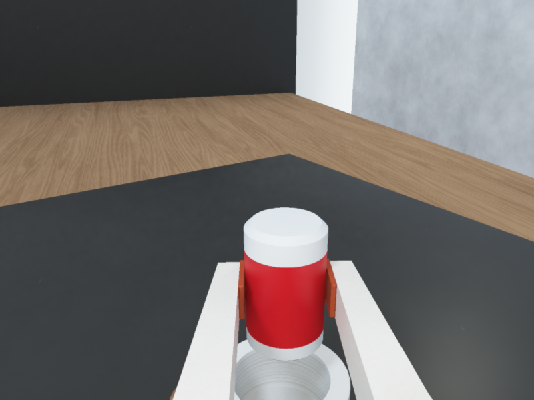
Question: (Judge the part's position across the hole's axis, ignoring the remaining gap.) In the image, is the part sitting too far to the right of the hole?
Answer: Yes
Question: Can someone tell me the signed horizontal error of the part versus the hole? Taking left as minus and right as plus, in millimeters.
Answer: +1.1 mm
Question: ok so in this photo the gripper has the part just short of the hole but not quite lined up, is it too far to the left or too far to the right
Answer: too far to the right
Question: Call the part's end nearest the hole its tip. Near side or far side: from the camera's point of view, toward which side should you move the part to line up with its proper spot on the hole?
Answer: Near side
